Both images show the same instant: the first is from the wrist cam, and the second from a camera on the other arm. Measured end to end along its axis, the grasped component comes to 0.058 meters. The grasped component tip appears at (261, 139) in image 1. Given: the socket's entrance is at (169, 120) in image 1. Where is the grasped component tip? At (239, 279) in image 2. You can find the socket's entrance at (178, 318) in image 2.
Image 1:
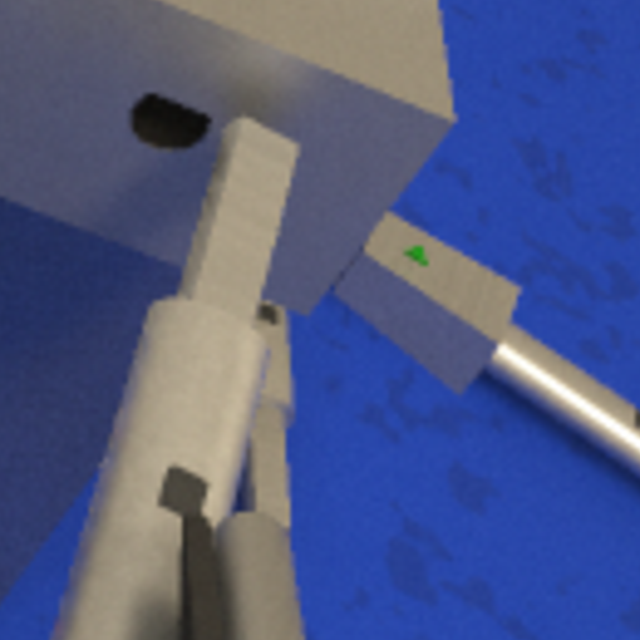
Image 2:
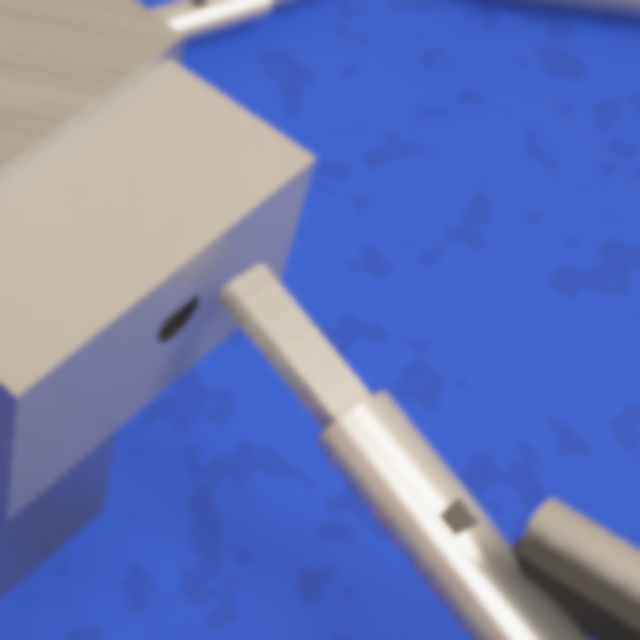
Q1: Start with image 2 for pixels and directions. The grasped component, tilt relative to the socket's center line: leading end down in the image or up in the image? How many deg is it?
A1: Up, 14 deg
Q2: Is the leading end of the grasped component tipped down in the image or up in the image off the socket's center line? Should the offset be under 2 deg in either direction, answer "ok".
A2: Up
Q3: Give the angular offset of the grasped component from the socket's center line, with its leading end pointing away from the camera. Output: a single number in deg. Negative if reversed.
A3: -9
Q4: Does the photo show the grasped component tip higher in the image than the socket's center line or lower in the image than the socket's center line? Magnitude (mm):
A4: Higher, 5.4 mm
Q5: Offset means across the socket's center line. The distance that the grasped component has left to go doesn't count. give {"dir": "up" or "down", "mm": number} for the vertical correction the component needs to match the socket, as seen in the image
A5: {"dir": "down", "mm": 5.4}
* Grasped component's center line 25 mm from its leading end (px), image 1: (154, 535)
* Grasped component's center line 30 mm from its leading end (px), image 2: (497, 599)
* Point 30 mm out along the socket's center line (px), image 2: (501, 570)
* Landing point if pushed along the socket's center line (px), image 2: (221, 266)
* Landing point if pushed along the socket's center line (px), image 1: (261, 118)
